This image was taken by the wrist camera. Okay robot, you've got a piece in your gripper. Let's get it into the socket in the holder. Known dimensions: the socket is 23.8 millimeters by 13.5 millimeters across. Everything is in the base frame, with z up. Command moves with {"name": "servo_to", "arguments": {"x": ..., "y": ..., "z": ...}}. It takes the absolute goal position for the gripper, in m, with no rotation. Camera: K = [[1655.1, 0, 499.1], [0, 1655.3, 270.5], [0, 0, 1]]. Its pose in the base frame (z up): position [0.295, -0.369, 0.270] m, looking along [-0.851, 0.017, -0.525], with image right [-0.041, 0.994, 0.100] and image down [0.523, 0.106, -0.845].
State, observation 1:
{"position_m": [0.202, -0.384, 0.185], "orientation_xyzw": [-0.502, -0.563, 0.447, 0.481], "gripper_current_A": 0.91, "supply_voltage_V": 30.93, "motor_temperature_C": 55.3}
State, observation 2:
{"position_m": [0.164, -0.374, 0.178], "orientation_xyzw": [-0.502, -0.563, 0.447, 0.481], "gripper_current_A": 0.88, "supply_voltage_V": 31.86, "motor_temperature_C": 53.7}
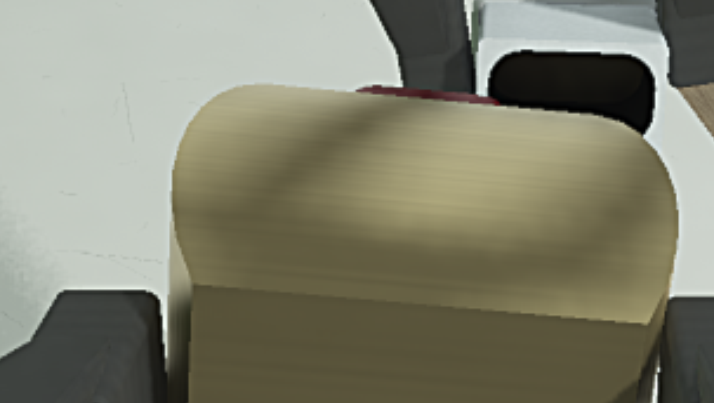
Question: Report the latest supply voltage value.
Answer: 31.86 V
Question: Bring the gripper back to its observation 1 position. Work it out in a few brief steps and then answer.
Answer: Now at [0.164, -0.374, 0.178]
Move by [0.038, -0.010, 0.007]
x: 0.164 + 0.038 = 0.202
y: -0.374 - 0.010 = -0.384
z: 0.178 + 0.007 = 0.185
=> {"name": "servo_to", "arguments": {"x": 0.202, "y": -0.384, "z": 0.185}}
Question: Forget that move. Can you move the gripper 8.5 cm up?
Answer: {"name": "servo_to", "arguments": {"x": 0.164, "y": -0.374, "z": 0.263}}
